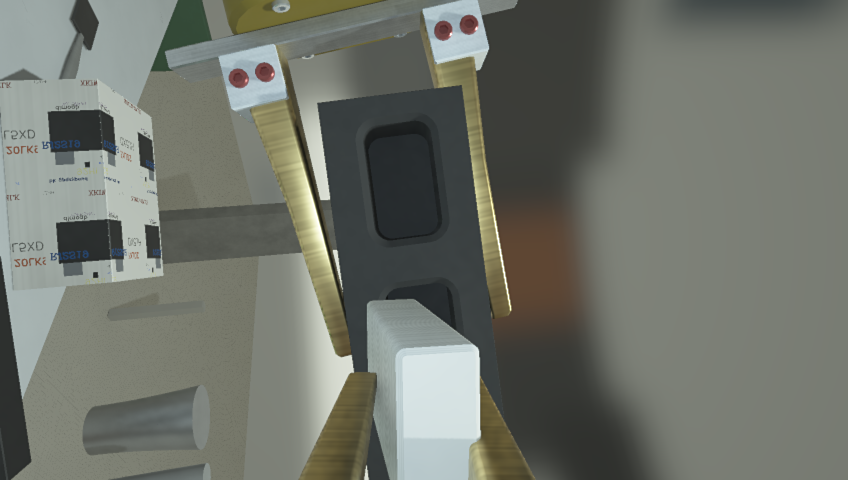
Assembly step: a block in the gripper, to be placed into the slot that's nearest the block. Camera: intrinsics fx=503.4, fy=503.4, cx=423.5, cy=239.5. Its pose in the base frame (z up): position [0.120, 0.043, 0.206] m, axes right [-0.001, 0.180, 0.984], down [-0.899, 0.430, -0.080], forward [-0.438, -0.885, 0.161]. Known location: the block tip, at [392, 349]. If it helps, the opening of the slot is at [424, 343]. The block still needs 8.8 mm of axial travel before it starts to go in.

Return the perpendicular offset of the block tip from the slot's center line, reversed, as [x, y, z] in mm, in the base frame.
[-0.5, 1.5, 9.1]
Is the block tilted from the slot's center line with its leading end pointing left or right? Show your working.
Leading end at [392, 349]
50 mm back along its center line: [428, 412]
If it were straight, that would be at [385, 417]
The difference has a component of 43.5 px right
At about 5.46 px/mm, that's 43.5 / 5.46 = 8.0 mm
Its rear end leans asin(8.0 / 50) = 9° that way, so its leading end points left
=> left
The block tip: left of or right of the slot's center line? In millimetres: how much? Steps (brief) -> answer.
Leading end at [392, 349], slot at [424, 343]
Gap along the axis ≈ 8.8 mm
Pushed straight in, it lands at [393, 342]
Its miss has a component of 30.7 px left
Scale that way ≈ 3.34 px/mm
Offset = 30.7 / 3.34 = 9.2 mm
=> left, 9.2 mm
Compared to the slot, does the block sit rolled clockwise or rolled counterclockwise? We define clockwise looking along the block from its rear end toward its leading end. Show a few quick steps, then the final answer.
Across its leading end, its midline runs from [370, 351] to [414, 348]
Matched to the slot, that would run from [371, 353] to [414, 345]
So it's rolled about 7° clockwise
=> clockwise
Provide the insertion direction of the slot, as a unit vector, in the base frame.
[-0.41, -0.90, 0.13]
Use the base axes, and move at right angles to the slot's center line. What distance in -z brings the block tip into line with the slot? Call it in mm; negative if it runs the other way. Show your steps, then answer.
Move right ≈ 9.2 mm, along [-0.02, 0.15, 0.99]
Move down in the image ≈ 0.4 mm, along [-0.91, 0.40, -0.07]
z: 9.2 × 0.99 + 0.4 × -0.07 = 9.1 mm
=> -9.1
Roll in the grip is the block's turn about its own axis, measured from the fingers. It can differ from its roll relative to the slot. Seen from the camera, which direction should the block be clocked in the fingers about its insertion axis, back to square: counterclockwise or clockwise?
clockwise
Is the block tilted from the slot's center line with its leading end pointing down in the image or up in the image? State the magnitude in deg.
down, 1°
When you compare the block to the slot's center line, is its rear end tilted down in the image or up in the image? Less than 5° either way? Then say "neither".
neither
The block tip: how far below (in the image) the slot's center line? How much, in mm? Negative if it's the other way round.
-0.4
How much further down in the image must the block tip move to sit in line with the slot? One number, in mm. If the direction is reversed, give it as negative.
+0.4
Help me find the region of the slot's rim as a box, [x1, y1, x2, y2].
[384, 284, 463, 402]
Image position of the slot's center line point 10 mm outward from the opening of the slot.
[425, 351]
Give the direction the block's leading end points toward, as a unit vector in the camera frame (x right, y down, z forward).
[-0.19, -0.02, 0.98]
